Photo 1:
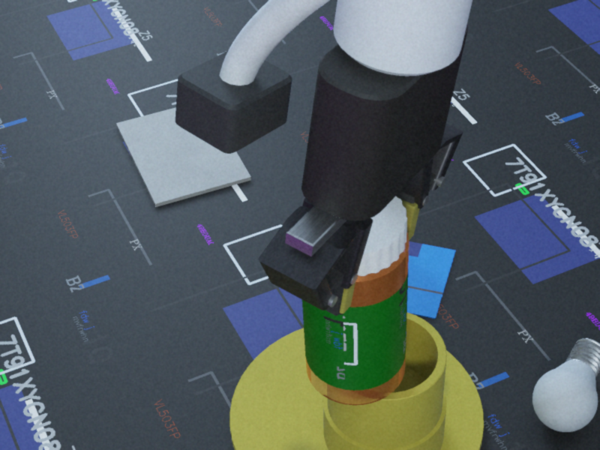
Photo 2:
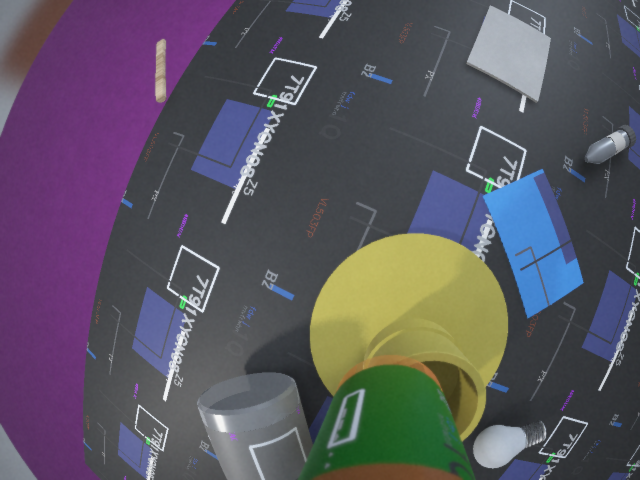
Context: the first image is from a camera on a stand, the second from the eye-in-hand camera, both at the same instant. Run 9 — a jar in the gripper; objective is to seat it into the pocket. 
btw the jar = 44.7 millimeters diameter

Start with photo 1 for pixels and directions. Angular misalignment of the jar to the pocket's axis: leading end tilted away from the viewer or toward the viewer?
away
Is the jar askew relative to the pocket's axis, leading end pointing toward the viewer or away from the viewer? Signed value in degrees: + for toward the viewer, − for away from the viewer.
-1.9
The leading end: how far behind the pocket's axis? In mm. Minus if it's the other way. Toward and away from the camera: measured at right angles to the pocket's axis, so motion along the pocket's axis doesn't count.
-10.5
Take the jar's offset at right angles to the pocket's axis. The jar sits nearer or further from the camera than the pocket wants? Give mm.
Nearer, 10.5 mm.
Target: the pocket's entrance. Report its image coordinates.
(386, 352)
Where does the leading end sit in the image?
(355, 367)
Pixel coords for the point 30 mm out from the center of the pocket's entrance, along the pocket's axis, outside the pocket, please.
(388, 308)
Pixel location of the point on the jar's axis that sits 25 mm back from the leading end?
(355, 332)
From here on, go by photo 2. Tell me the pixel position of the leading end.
(388, 401)
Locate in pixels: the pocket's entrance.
(426, 410)
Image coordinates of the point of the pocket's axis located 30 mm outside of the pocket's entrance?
(438, 450)
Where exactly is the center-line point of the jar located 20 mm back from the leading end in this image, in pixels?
(388, 426)
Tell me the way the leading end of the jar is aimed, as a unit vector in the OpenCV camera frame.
[0.19, 0.05, 0.98]
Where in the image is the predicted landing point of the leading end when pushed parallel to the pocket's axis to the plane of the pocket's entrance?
(388, 400)
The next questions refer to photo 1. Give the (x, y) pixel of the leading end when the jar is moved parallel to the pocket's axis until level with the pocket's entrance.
(355, 369)
